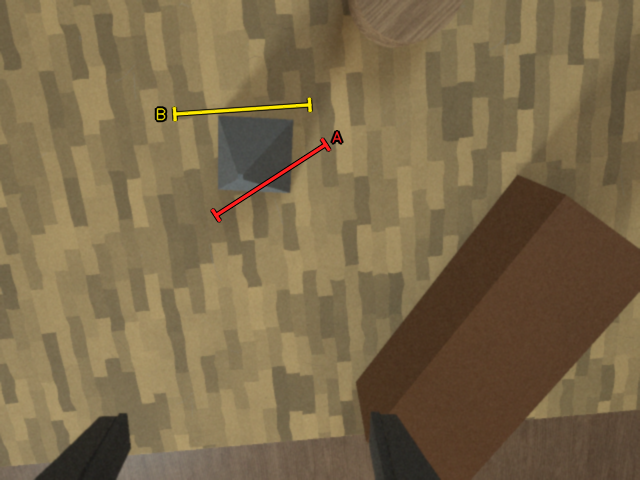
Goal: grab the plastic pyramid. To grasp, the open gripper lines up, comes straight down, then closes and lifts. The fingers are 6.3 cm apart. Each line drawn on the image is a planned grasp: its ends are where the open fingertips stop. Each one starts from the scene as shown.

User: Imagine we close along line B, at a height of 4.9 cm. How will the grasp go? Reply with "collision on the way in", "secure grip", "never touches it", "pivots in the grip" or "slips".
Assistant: never touches it

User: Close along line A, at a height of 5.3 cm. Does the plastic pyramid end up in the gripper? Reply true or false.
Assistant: false
